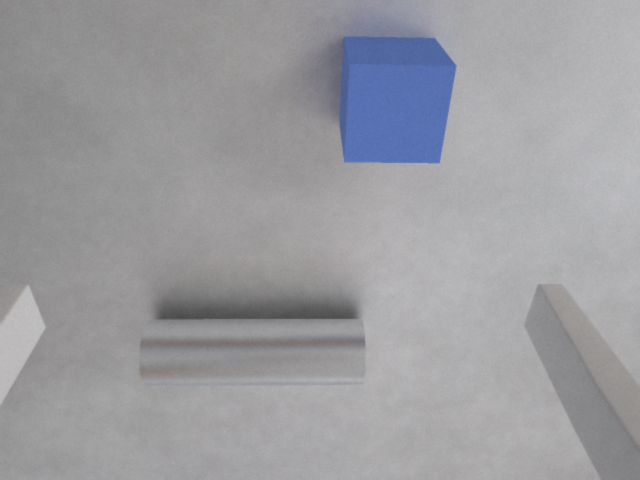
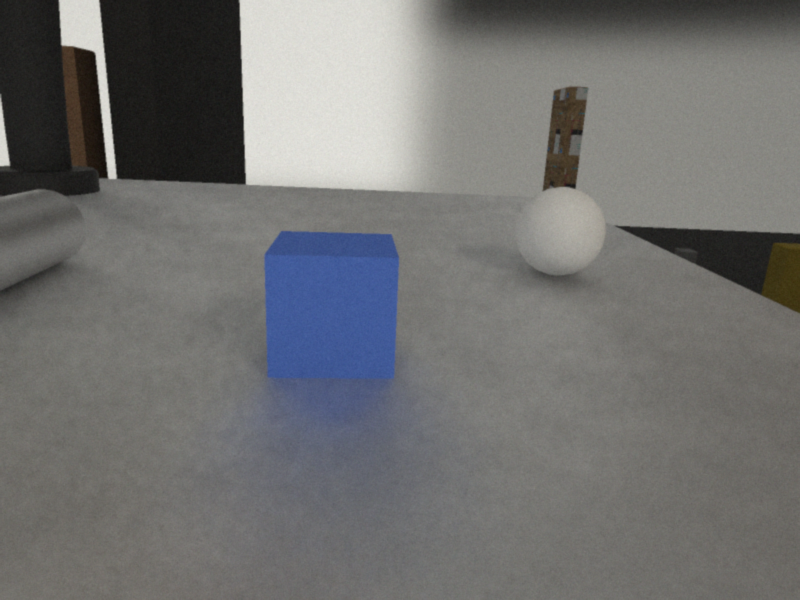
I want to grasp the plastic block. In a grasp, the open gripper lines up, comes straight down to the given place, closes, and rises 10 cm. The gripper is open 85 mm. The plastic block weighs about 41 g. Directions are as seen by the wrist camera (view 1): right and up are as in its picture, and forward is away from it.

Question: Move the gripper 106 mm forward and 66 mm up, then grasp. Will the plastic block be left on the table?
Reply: Yes

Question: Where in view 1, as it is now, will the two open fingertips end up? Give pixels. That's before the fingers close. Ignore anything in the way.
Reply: [190, 93] and [415, 95]

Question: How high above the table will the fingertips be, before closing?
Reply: 17 mm

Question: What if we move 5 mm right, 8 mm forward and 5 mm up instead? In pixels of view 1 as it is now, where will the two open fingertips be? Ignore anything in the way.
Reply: [90, 274] and [540, 274]
